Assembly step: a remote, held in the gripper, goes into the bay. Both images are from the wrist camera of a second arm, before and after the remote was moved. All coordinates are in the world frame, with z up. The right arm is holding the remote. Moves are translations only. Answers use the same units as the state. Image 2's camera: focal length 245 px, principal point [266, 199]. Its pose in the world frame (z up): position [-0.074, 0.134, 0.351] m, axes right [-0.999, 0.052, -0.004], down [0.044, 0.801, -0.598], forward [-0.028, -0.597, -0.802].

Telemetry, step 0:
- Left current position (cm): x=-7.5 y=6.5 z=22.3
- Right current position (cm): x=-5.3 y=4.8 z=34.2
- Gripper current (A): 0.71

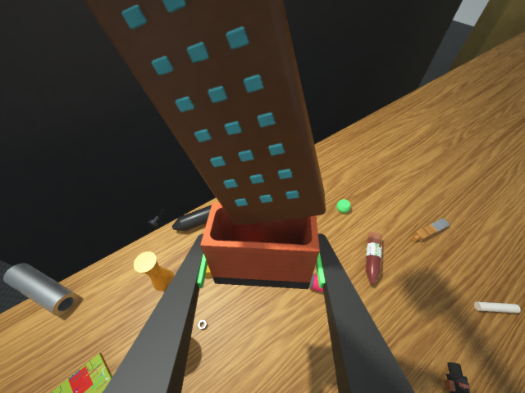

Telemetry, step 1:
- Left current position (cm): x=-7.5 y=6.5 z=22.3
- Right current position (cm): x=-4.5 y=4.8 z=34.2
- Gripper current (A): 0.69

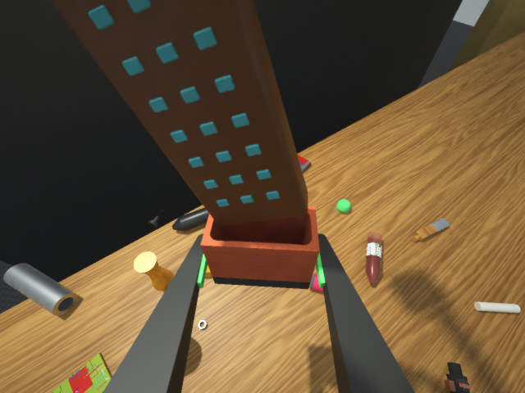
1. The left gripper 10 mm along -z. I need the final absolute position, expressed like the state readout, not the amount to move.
x=-7.5 y=6.5 z=21.3
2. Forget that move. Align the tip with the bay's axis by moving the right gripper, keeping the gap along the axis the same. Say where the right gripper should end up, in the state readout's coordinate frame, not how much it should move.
x=-4.4 y=5.3 z=34.3
